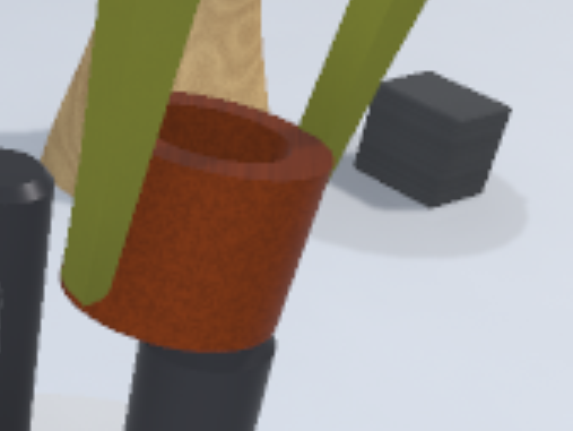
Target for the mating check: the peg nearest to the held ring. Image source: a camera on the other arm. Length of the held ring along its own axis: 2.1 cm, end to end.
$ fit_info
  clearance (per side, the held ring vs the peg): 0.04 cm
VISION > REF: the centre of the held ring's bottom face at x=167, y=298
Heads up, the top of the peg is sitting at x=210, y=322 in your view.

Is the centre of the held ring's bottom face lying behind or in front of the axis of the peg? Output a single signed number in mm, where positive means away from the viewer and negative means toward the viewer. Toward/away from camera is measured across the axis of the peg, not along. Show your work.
Lower end at x=167, y=298, peg at x=210, y=322
Gap along the axis ≈ 3.3 mm
Pushed straight on, it lands at x=163, y=321
Its miss has a component of 5.7 px toward the viewer
Scale that way ≈ 3.8 px/mm
Offset = 5.7 / 3.8 = 1.5 mm
Final answer: -1.5

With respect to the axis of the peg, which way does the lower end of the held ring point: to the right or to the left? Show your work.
Lower end at x=167, y=298
20 mm back along its center line: x=211, y=144
If it were straight, that would be at x=194, y=146
The difference has a component of 15.4 px to the right
At about 8.44 px/mm, that's 15.4 / 8.44 = 1.8 mm
Its top leans asin(1.8 / 20) = 5° that way, so its lower end points to the left
Final answer: Left

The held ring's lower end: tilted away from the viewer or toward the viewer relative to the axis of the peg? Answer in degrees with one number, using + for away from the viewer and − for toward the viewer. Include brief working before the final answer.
If it were straight, the held ring would be seen about 62° from end-on
It's seen about 67° from end-on
Its top leans 67 - 62 = 5° away from the viewer, so its lower end points toward the viewer
Final answer: -5

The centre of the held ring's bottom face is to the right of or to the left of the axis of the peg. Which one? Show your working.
Lower end at x=167, y=298, peg at x=210, y=322
Gap along the axis ≈ 3.3 mm
Pushed straight on, it lands at x=163, y=321
Its miss has a component of 46.9 px to the left
Scale that way ≈ 7.62 px/mm
Offset = 46.9 / 7.62 = 6.2 mm
Final answer: Left
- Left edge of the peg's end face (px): x=158, y=314
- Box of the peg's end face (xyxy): [157, 296, 264, 351]
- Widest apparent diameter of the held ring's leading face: 223 px
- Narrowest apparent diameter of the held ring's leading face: 91 px
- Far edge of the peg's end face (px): x=215, y=297
